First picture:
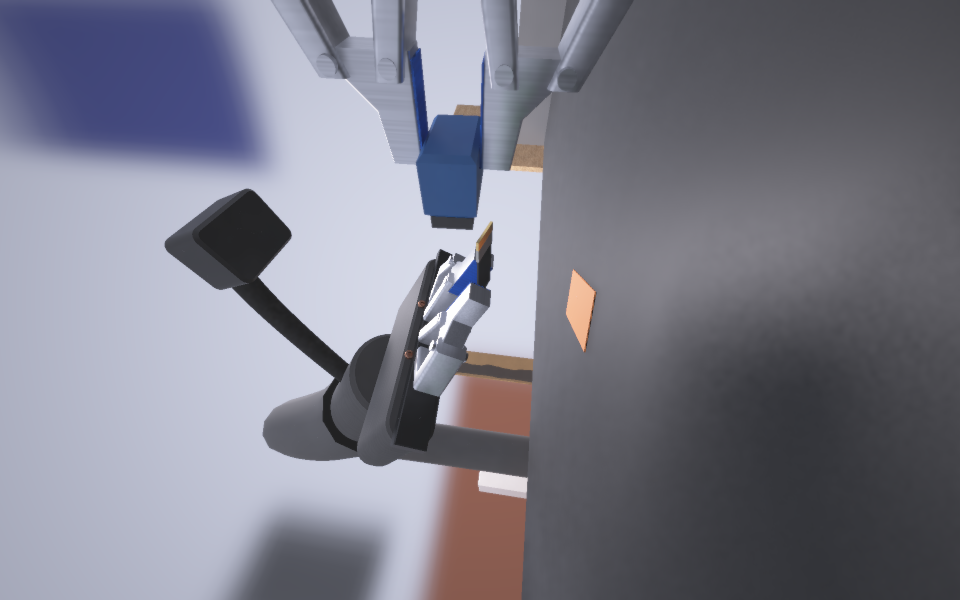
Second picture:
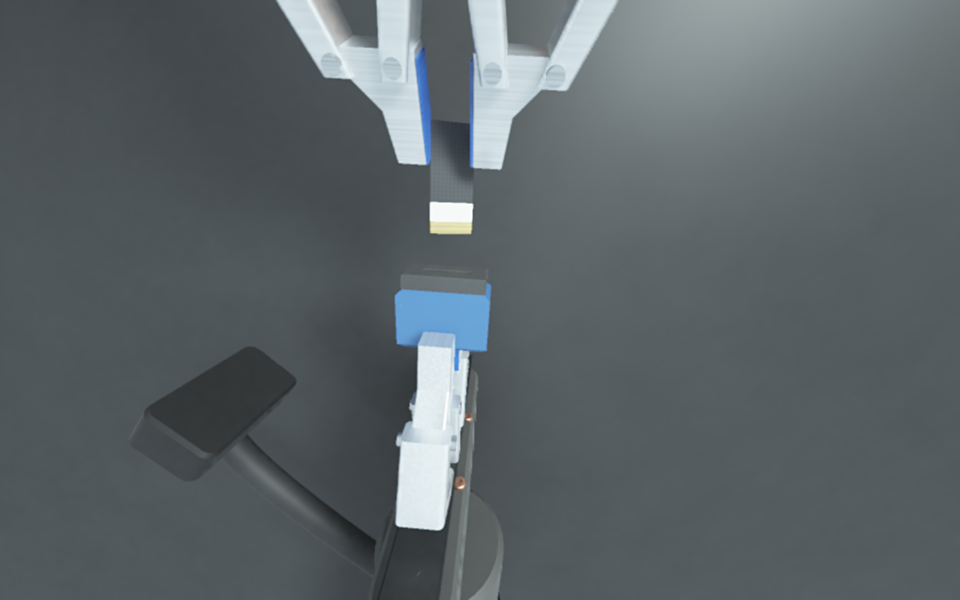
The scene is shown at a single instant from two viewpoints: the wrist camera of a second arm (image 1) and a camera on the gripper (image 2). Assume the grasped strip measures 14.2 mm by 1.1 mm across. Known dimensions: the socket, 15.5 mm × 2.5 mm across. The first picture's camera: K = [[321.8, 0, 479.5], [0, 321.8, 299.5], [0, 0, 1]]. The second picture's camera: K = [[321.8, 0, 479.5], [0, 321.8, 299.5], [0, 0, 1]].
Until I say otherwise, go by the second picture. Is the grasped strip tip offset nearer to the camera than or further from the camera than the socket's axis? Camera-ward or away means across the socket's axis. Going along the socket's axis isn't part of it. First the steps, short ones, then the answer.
The second picture: tip at (450, 233), socket at (446, 271)
The first picture: tip at (484, 231), socket at (457, 206)
Let g be the gap along the axis, d the offset away from the second picture's camera, and s the offset to the right in the second picture
s ≈ 1.1 mm
In the second picture it looks 13.2 mm out along the axis: 0.96 g + 0.29 d = 13.2
In the first picture it looks 9.9 mm across the axis (right is positive): 0.95 d + 0.3 s = 9.9
Solving: g = 10.7 mm, d = 10.1 mm
Answer: Further
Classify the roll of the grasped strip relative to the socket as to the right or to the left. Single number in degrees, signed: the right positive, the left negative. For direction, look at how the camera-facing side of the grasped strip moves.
19
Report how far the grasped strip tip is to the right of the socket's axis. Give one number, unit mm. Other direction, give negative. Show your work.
Tip at (450, 233), socket at (446, 271)
Gap along the axis ≈ 10.8 mm
Pushed straight in, it lands at (450, 263)
Its miss has a component of 3.2 px to the right
Scale that way ≈ 2.92 px/mm
Offset = 3.2 / 2.92 = 1.1 mm
Answer: 1.1
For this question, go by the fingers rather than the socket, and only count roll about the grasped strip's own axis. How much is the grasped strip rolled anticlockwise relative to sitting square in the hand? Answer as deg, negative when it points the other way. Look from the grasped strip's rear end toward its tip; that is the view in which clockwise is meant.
19
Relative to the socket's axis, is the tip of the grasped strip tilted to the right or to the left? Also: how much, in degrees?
0°
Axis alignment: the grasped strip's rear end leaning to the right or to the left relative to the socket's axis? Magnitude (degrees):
0°
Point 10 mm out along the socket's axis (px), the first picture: (458, 228)
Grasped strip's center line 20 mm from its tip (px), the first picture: (484, 268)
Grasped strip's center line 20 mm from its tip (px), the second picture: (452, 171)
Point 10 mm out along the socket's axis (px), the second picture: (447, 241)
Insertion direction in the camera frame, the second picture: [-0.06, 0.93, 0.37]
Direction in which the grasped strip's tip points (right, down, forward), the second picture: [-0.06, 0.93, 0.37]
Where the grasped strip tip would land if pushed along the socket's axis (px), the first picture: (485, 207)
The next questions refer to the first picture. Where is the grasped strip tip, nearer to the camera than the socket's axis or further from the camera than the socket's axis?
Nearer
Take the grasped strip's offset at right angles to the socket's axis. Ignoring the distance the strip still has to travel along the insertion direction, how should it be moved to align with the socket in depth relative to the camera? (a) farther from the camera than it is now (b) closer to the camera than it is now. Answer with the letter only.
a
